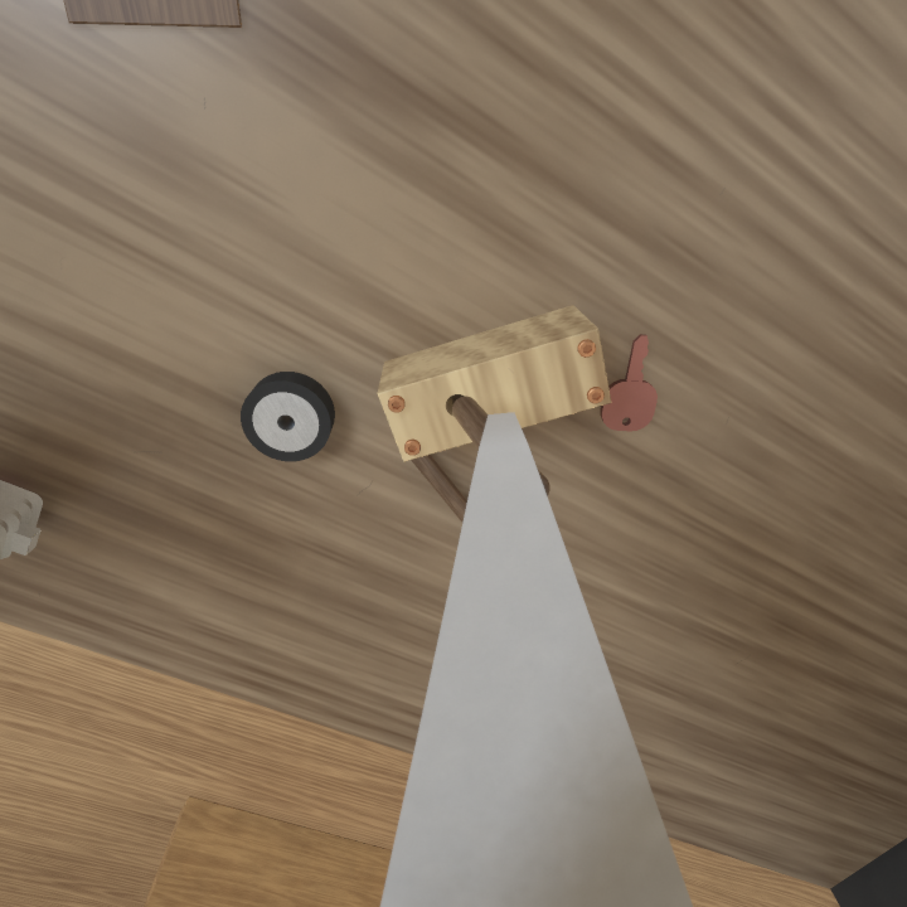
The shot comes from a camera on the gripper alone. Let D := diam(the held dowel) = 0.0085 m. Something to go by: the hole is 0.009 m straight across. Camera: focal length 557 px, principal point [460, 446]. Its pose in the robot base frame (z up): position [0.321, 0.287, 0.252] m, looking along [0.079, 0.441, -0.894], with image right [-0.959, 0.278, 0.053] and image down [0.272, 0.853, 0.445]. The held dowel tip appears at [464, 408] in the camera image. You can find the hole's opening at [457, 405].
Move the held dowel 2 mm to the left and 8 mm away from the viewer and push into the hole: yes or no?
No. Swing the held dowel's back end 11° to the left and 4° away from the viewer, pivoting on its tip. Then make that move, and push it straight in.

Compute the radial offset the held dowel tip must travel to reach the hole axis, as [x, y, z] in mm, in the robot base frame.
[3.5, 7.9, 0.0]

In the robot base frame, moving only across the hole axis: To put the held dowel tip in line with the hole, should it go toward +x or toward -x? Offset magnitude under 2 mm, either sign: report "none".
+x

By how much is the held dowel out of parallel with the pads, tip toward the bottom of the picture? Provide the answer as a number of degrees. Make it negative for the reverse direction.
6

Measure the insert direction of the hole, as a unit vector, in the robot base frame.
[0.00, 0.00, -1.00]

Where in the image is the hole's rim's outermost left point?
[445, 407]

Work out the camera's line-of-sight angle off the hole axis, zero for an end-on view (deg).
22

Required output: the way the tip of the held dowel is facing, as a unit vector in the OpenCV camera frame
[-0.23, -0.35, 0.91]

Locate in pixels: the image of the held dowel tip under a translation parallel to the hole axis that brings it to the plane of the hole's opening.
[460, 383]

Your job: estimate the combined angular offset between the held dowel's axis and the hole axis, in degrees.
12
